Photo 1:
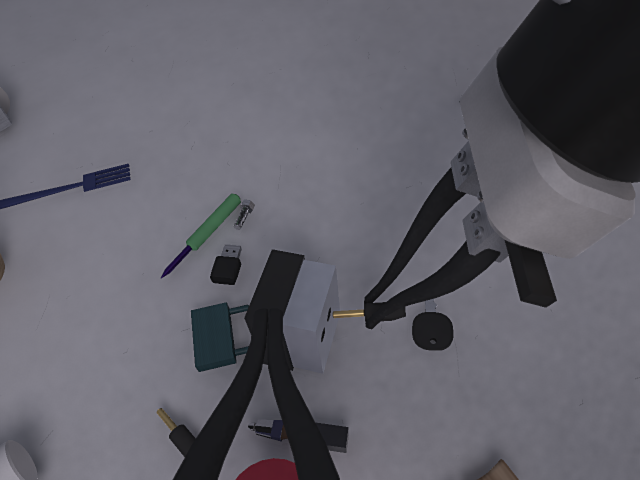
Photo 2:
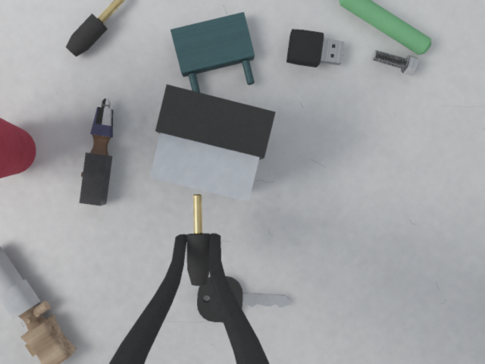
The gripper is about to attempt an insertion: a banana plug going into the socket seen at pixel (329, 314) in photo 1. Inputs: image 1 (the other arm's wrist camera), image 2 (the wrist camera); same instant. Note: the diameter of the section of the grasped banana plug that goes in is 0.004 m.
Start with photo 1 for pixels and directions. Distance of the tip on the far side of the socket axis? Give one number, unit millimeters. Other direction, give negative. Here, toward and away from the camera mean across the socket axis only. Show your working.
Photo 1: tip at (332, 314), socket at (329, 314)
Photo 2: tip at (197, 194), socket at (204, 188)
Let g be the gap along the axis, d the offset away from photo 1's camera, and s the offset downward in photo 1
s ≈ -0.3 mm
In photo 1 it looks 2.1 mm out along the axis: 0.98 g + 0.17 d = 2.1
In photo 2 it looks -2.6 mm across the axis (right is positive): 0.49 d - 0.87 s = -2.6
Solving: g = 3.2 mm, d = -5.8 mm
Final answer: -5.8

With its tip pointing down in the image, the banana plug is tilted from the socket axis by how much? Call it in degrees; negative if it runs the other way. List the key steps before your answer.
Tip at (332, 314)
30 mm back along its center line: (386, 311)
If it were straight, that would be at (385, 325)
The difference has a component of 14.1 px up in the image
At about 1.82 px/mm, that's 14.1 / 1.82 = 7.7 mm
Its rear end leans asin(7.7 / 30) = 15° that way, so its tip points down in the image
Final answer: 15
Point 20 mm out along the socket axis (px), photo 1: (363, 321)
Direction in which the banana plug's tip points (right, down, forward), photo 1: [-0.99, 0.08, 0.11]
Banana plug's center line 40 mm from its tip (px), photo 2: (199, 283)
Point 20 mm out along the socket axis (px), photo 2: (194, 229)
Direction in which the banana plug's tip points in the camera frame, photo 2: [-0.02, -1.00, 0.04]
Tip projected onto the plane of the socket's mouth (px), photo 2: (199, 187)
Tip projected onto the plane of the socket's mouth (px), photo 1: (327, 313)

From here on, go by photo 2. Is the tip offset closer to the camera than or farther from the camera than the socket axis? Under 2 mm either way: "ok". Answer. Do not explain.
Closer

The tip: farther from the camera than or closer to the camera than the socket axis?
Closer
